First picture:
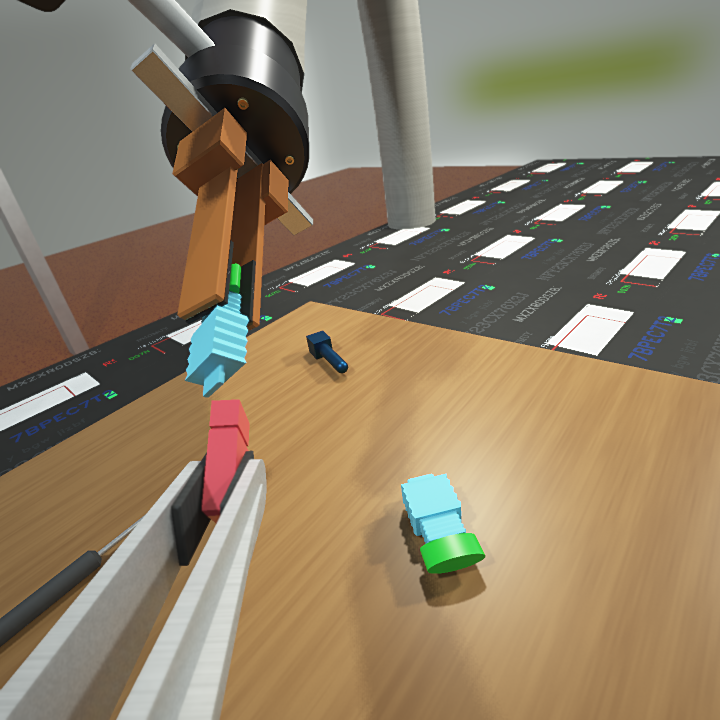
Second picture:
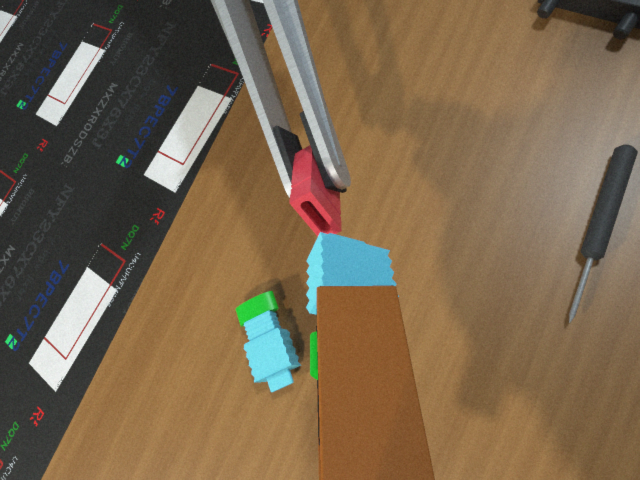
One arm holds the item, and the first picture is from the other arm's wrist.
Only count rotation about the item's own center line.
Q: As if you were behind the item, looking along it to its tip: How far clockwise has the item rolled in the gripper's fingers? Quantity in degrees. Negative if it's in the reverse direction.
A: 19.1
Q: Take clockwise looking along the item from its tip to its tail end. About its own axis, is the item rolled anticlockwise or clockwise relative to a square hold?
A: Anticlockwise
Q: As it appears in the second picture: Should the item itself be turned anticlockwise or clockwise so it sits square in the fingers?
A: Anticlockwise
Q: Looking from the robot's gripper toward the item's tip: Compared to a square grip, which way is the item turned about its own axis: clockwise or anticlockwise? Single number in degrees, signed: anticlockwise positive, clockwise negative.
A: -19.1
